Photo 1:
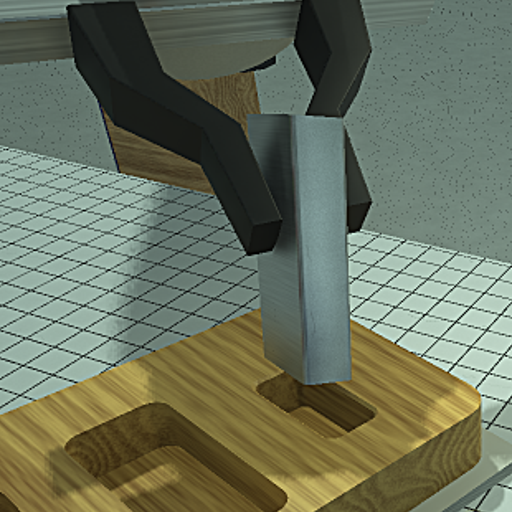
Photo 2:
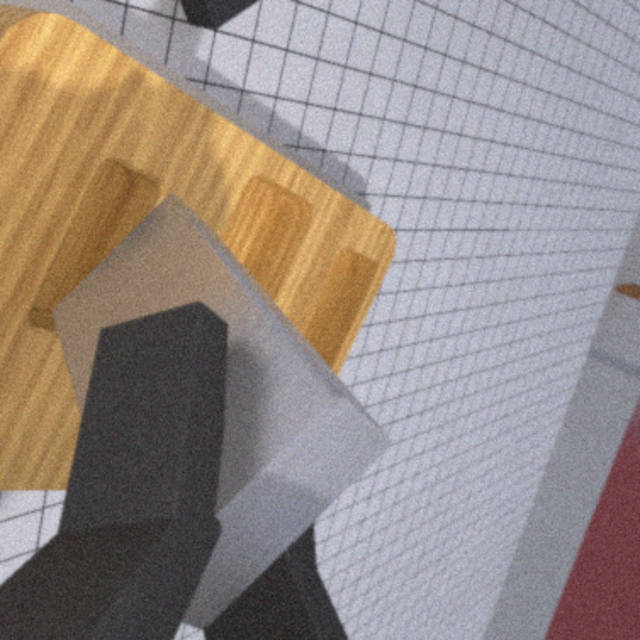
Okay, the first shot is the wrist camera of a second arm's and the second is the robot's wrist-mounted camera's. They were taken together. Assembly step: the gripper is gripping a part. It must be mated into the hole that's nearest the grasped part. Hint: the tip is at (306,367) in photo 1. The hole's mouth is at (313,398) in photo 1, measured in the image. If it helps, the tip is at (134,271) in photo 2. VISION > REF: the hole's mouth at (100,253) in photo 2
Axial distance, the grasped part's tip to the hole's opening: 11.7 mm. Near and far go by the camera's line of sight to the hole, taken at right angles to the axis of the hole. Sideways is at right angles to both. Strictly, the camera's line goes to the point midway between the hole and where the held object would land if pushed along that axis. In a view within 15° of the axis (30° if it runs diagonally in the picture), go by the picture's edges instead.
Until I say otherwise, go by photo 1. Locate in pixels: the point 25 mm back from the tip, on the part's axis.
(301,280)
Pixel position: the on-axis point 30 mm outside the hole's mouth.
(298,309)
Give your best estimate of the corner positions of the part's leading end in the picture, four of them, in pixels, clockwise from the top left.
(262,356), (307,352), (353,379), (305,385)
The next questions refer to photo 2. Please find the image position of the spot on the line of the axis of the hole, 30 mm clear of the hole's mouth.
(183,307)
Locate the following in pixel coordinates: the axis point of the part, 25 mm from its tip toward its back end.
(169,336)
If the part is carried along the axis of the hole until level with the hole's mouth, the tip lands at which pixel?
(104,252)
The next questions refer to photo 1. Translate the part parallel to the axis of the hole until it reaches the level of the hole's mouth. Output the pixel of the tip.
(312,400)
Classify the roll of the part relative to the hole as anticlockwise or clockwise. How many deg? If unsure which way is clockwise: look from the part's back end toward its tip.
clockwise, 15°
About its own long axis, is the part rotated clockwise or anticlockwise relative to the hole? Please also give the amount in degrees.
clockwise, 15°
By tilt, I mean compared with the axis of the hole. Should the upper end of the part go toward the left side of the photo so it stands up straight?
Yes
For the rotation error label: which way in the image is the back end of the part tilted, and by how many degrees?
Right, 6°
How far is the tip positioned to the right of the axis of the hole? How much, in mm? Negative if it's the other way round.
-0.5
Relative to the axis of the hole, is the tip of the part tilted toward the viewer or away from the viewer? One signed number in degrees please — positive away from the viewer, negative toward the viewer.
-18
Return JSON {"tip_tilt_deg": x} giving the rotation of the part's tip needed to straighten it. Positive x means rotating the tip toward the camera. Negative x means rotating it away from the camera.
{"tip_tilt_deg": -18}
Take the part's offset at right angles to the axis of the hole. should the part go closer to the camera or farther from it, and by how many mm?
farther from the camera, 0.9 mm
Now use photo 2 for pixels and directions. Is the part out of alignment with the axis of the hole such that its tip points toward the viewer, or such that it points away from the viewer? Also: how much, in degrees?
away, 12°
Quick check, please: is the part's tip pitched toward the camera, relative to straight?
No
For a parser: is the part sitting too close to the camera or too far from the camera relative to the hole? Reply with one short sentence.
It is too far from the camera.
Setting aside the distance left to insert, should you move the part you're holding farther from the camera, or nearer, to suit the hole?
Nearer
